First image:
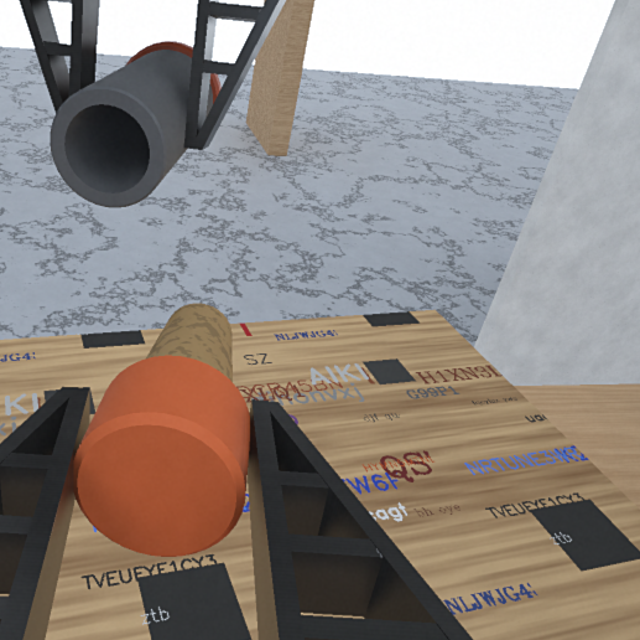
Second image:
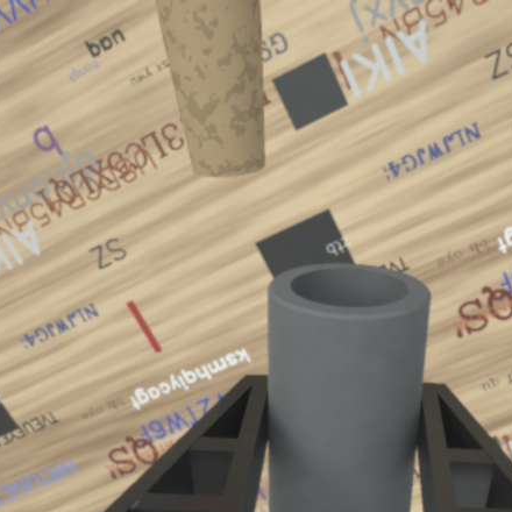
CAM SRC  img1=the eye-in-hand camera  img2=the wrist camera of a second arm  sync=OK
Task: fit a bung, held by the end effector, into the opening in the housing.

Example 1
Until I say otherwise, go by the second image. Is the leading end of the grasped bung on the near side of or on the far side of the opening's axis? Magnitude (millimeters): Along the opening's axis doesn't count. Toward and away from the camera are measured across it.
29.0 mm to the far side

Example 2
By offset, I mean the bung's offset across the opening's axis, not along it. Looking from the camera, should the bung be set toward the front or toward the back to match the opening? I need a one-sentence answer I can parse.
It should be set toward the front.

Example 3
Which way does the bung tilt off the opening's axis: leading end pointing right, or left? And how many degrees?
5° right

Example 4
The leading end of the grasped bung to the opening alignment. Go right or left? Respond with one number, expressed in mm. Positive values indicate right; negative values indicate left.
17.2

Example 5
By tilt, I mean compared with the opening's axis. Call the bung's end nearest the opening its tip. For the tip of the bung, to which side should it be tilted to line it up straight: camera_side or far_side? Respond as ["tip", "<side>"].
["tip", "camera_side"]
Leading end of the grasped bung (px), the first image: [198, 334]
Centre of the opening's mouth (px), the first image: [106, 150]
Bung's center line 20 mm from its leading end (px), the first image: [183, 391]
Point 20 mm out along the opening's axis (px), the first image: [63, 186]
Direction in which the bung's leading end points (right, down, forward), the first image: [0.12, -0.40, 0.91]
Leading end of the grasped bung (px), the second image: [229, 167]
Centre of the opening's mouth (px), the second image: [349, 286]
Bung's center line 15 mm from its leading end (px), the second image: [217, 69]
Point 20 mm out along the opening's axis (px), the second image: [357, 124]
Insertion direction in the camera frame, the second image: [-0.04, 0.93, 0.37]
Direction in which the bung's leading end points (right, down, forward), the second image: [0.04, 0.89, 0.46]
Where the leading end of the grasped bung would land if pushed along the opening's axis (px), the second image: [231, 229]
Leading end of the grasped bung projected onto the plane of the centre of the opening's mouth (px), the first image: [209, 306]

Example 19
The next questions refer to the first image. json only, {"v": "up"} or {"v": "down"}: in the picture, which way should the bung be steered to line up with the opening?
{"v": "up"}

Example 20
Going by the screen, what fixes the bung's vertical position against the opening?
Bring it higher
